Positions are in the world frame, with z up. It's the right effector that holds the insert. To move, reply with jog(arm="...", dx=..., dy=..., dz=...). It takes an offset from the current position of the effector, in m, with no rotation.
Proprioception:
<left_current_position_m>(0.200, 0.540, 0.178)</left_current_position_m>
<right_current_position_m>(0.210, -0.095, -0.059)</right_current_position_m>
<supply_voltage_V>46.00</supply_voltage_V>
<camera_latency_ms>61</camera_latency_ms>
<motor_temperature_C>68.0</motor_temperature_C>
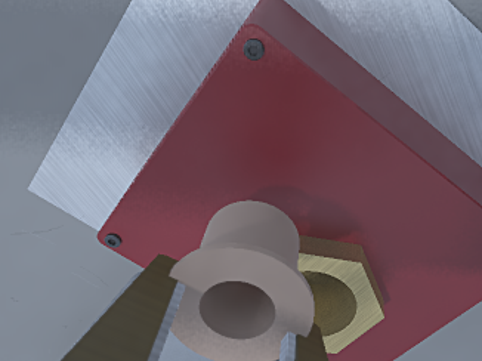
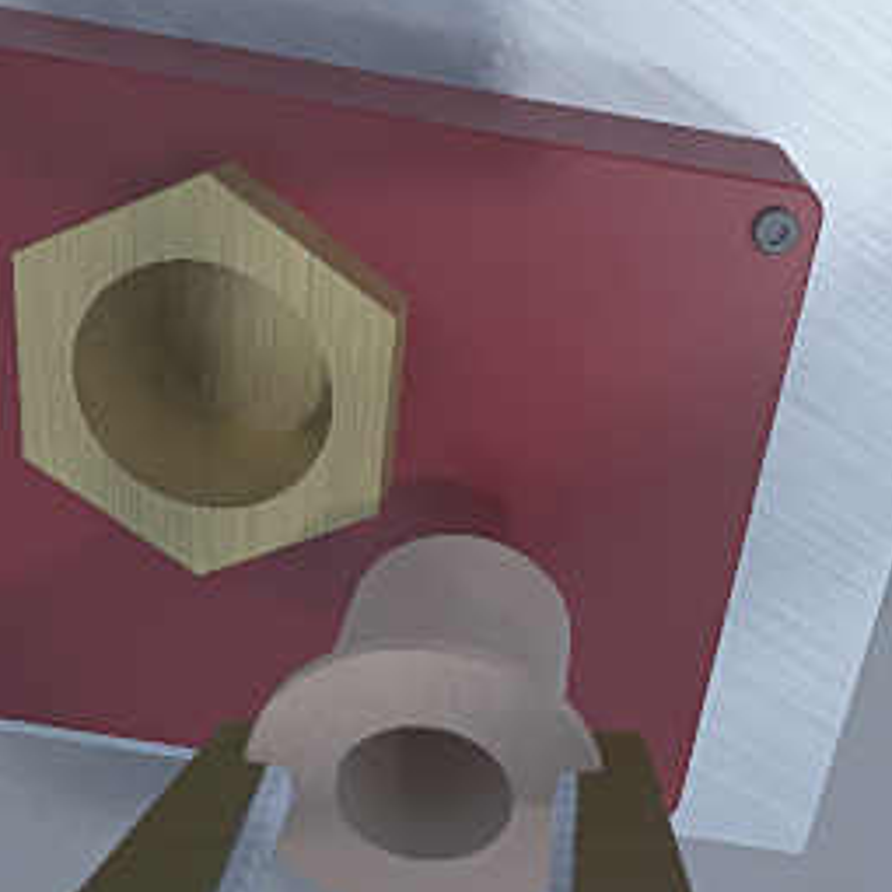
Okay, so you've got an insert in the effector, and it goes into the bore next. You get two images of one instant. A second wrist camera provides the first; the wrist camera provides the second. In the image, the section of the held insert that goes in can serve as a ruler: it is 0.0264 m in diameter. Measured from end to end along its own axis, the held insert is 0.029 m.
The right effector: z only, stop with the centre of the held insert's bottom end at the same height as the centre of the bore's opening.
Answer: jog(arm="right", dx=0.000, dy=0.000, dz=-0.013)
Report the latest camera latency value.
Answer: 61 ms
